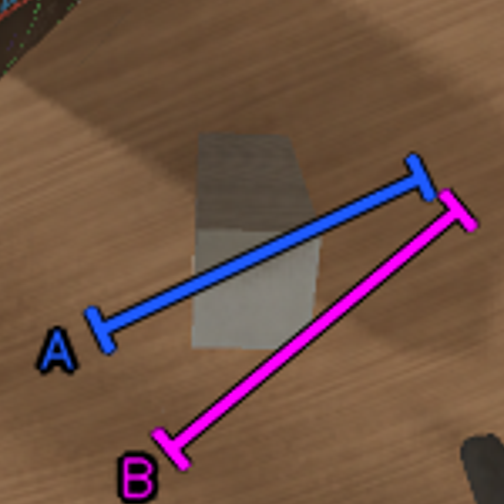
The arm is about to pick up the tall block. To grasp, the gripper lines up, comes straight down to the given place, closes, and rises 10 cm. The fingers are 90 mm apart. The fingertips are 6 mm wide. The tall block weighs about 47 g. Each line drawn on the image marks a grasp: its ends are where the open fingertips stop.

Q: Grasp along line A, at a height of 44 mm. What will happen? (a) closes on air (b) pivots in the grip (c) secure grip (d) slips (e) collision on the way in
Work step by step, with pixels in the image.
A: Open fingertips: (100, 330) and (421, 177)
Way in: clear.
The fingers overlap it by 23 mm from their tips.
Width at the pads: 33 mm
Once gripped, the pads press on it about 10° from head-on.
Weight: about 47 g
Center of mass: (246, 228), 5 mm horizontally from the middle of where it's gripped
The pads can hold that.
Answer: c
